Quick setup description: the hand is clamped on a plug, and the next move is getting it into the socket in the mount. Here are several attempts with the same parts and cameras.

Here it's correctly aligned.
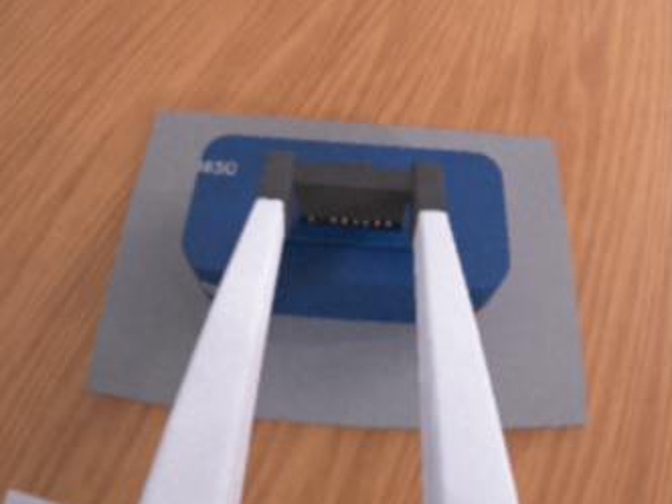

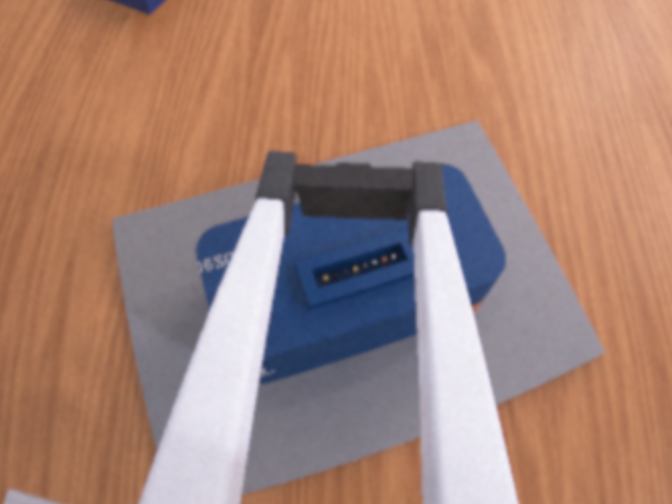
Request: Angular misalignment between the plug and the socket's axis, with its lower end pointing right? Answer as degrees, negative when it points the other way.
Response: 4
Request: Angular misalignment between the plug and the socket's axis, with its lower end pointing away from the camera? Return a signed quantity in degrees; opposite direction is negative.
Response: 1
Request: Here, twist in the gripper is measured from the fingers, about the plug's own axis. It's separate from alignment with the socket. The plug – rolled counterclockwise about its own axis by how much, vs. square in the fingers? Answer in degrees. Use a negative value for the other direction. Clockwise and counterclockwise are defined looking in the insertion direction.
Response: 0
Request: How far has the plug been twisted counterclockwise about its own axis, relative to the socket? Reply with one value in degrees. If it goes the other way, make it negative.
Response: -23
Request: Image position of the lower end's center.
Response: (354, 210)
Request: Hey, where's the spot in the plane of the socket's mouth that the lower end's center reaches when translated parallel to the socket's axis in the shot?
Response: (352, 245)

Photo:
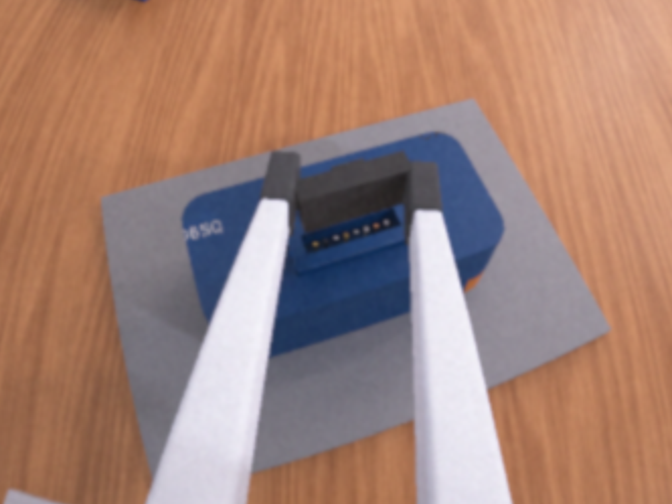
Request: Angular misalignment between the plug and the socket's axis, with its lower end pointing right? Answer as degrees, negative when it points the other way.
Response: 0
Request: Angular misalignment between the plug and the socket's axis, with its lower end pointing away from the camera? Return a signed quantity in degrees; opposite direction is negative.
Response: 0
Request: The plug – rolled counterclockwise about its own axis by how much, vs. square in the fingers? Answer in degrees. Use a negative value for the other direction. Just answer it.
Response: 23
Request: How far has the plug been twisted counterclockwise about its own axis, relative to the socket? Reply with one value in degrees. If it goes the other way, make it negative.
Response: 0
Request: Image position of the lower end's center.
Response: (351, 210)
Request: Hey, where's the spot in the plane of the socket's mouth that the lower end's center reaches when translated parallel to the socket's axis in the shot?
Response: (350, 230)

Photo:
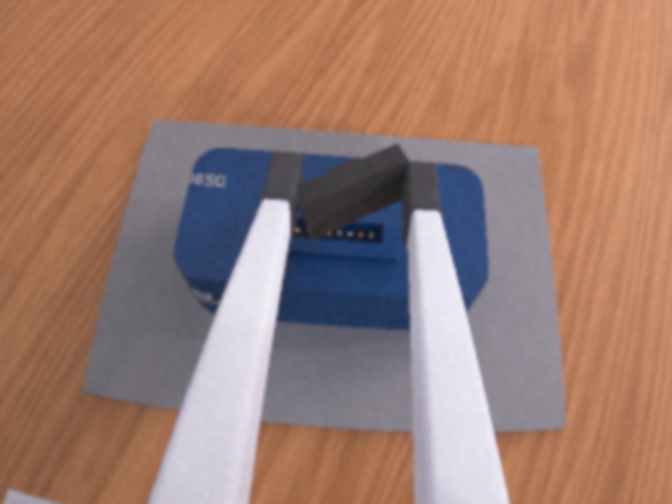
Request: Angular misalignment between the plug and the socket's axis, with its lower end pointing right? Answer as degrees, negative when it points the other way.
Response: 8
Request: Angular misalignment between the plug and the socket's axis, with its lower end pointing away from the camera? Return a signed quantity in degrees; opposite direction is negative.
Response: -4
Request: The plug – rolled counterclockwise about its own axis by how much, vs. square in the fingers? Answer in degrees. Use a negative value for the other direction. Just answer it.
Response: 28
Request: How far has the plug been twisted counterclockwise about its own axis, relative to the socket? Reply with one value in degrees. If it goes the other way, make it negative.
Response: 28
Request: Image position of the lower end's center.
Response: (356, 211)
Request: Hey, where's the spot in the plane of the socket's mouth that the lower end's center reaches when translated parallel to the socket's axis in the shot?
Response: (354, 232)

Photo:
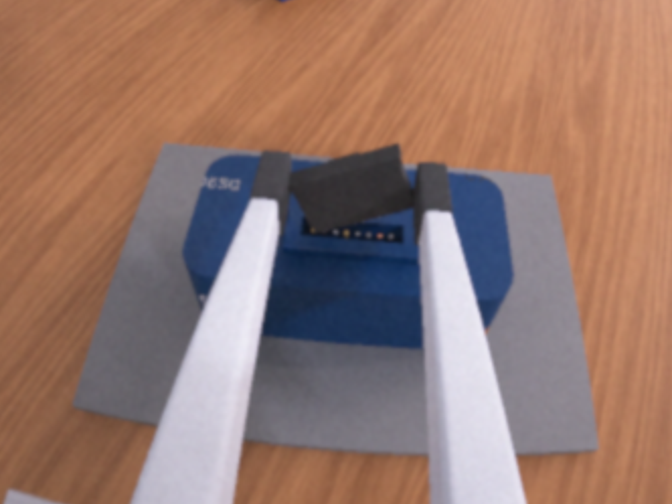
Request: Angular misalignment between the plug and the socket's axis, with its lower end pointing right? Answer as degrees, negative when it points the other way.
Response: 23
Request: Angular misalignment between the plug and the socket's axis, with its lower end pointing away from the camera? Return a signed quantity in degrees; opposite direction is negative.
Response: -8
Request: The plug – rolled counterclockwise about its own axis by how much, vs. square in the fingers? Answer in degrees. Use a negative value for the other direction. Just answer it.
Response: 1
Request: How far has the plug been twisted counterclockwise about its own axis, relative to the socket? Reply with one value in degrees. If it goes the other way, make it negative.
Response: 4
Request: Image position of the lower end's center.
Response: (364, 214)
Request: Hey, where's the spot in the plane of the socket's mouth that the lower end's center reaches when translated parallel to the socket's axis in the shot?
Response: (362, 234)

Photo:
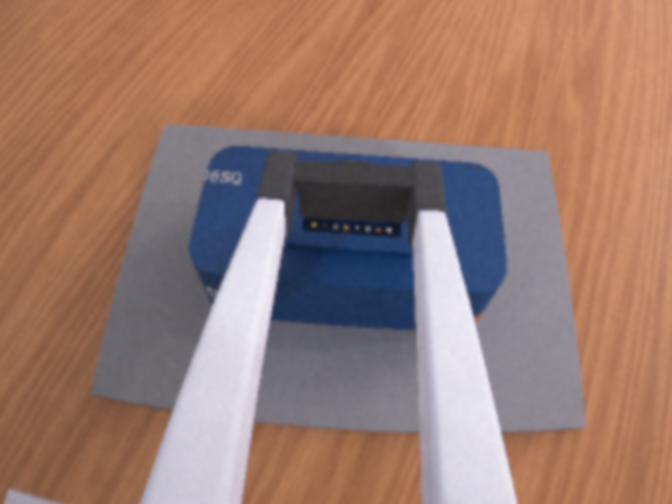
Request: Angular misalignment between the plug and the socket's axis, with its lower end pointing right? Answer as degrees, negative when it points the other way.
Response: 2
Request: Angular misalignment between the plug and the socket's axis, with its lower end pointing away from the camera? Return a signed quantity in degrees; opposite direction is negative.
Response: -2
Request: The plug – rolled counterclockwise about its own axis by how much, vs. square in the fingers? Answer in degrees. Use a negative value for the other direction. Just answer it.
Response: 0
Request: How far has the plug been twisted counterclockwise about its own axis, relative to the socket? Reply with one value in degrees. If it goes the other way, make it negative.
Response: 0
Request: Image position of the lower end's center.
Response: (353, 211)
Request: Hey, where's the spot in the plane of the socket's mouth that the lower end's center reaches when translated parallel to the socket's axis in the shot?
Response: (351, 231)
